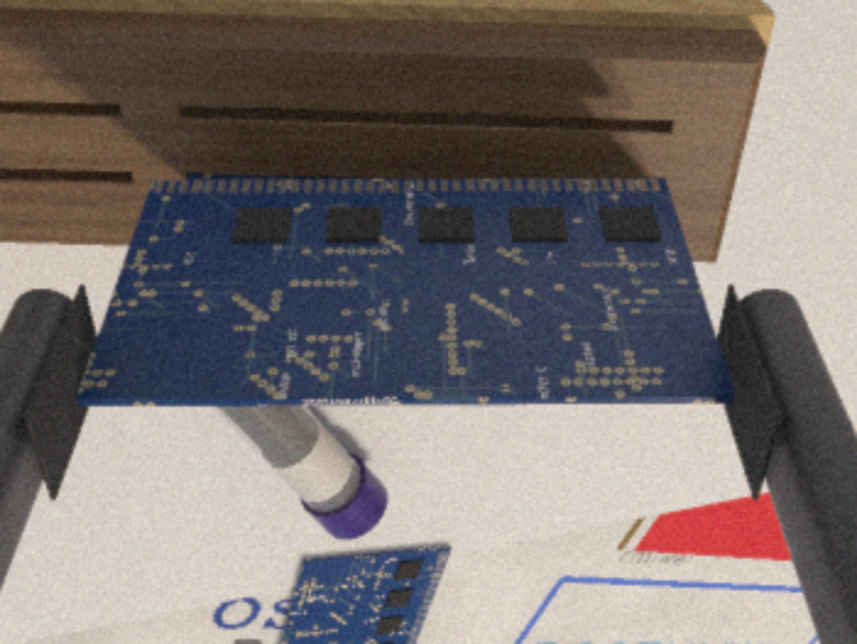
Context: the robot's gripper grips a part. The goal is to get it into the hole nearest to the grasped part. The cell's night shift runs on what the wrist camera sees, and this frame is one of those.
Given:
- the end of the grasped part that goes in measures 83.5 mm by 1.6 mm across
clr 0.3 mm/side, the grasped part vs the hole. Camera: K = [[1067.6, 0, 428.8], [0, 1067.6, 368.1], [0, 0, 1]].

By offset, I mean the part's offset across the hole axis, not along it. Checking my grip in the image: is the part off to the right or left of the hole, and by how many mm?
Left, 2 mm
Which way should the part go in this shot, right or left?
It should go right.
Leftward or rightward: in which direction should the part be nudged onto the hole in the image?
Rightward
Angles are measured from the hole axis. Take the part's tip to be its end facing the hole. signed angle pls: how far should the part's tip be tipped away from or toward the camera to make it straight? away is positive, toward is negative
+1.6°
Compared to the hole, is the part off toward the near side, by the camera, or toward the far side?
Toward the far side, 4 mm.
